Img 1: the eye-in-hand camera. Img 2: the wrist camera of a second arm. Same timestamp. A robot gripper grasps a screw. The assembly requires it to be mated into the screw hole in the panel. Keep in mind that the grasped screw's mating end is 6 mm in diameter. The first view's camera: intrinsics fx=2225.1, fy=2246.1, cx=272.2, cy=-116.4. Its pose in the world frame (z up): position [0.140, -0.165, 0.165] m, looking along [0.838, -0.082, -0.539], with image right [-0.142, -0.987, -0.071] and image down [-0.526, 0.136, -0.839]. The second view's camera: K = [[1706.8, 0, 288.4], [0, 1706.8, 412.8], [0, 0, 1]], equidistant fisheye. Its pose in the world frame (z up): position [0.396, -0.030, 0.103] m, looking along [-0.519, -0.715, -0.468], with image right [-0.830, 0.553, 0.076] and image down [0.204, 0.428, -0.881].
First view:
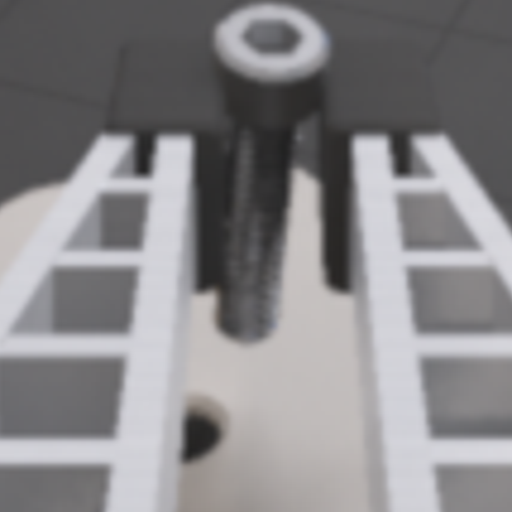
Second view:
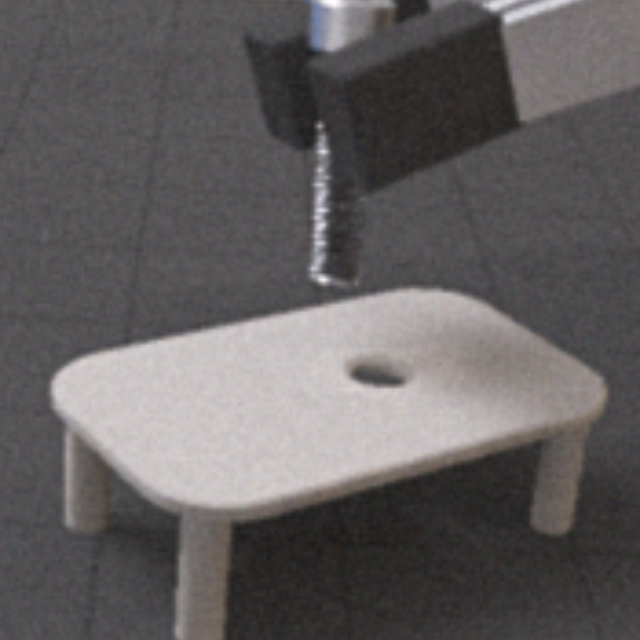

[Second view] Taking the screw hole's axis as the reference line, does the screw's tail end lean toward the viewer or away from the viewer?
Away
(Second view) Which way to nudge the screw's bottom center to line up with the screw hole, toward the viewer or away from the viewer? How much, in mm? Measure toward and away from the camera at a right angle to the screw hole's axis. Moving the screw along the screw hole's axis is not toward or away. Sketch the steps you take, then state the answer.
The second view: bottom at (336, 278), screw hole at (379, 370)
The first view: bottom at (245, 321), screw hole at (183, 427)
Let g be the gap along the axis, d the offset away from the second view's camera, and s the offset to the right in the second view
s ≈ -6.0 mm
In the second view it looks 10.0 mm out along the axis: 0.9 g + 0.44 d + 0.01 s = 10.0
In the first view it looks 6.7 mm across the axis (right is positive): 0.79 d - 0.61 s = 6.7
Solving: g = 9.3 mm, d = 3.8 mm
Final answer: Toward, 3.8 mm
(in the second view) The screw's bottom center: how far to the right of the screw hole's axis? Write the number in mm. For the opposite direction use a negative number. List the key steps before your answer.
Bottom at (336, 278), screw hole at (379, 370)
Gap along the axis ≈ 9.3 mm
Pushed straight in, it lands at (329, 351)
Its miss has a component of 51.4 px to the left
Scale that way ≈ 8.61 px/mm
Offset = 51.4 / 8.61 = 6.0 mm
Final answer: -6.0
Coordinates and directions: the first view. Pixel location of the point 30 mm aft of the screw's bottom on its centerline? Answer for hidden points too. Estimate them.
(270, 60)
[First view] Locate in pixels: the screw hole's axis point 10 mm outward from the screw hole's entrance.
(172, 346)
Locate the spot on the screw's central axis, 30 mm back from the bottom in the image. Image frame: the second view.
(352, 18)
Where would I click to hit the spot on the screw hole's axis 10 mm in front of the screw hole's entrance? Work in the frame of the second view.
(388, 291)
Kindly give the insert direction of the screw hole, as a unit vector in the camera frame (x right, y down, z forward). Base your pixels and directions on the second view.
[-0.08, 0.88, 0.47]
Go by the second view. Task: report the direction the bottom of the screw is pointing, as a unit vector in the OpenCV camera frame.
[-0.05, 0.94, 0.33]
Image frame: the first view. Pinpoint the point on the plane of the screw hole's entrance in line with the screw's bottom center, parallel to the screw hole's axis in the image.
(253, 397)
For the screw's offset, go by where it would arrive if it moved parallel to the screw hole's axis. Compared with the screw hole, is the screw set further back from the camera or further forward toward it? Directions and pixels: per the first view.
Further back
